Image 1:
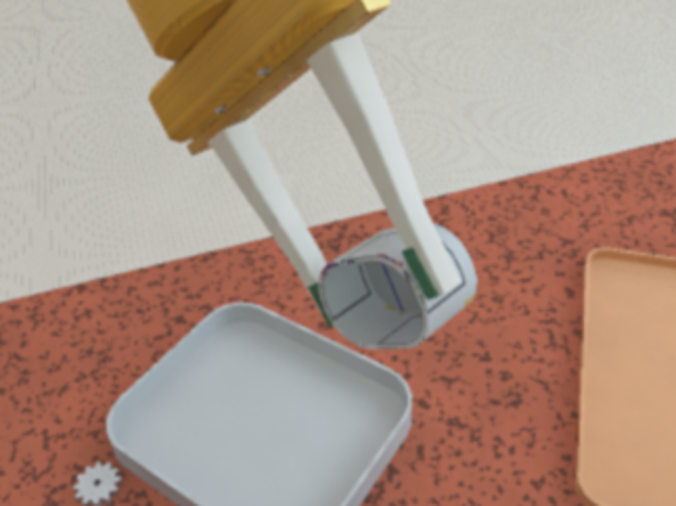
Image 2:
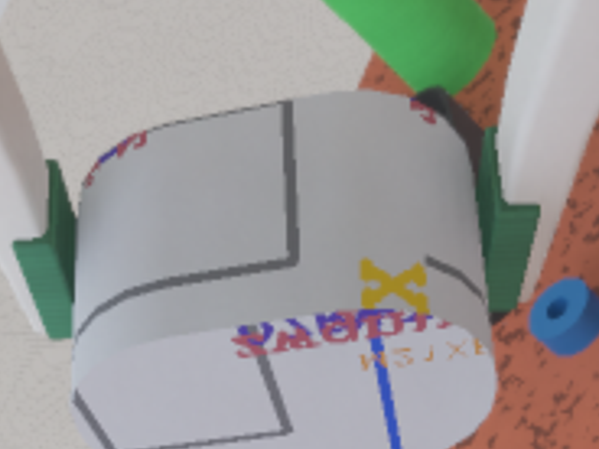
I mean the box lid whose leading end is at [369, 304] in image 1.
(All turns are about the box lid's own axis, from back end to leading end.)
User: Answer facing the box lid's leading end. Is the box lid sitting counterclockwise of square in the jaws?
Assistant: no
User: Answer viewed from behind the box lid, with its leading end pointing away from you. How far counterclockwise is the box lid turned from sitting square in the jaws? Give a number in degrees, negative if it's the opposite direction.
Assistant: 8
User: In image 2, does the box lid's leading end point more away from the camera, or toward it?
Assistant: away
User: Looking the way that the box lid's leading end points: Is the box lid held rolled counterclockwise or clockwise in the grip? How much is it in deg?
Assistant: counterclockwise, 8 degrees
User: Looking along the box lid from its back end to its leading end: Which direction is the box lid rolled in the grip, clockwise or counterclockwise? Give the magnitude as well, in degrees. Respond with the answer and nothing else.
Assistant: counterclockwise, 8 degrees
